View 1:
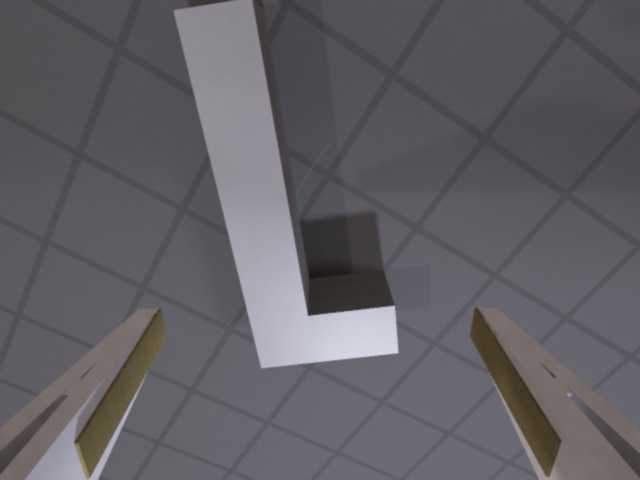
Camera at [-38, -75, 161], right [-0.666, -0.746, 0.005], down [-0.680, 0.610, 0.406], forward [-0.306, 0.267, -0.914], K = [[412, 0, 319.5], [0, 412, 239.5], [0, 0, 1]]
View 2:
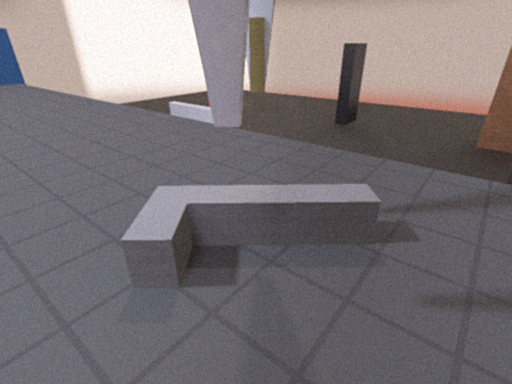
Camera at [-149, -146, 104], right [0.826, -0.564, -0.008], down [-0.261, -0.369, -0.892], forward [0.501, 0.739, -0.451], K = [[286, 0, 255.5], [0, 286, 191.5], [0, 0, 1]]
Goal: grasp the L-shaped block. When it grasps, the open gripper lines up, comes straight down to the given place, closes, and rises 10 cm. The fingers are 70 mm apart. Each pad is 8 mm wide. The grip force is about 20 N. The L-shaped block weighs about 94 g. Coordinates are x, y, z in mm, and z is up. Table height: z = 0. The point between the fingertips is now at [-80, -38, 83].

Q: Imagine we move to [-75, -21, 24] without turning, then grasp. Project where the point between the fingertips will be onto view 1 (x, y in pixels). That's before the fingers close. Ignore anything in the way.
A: [274, 247]

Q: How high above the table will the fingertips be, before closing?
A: 24 mm

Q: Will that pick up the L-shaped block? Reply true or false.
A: true
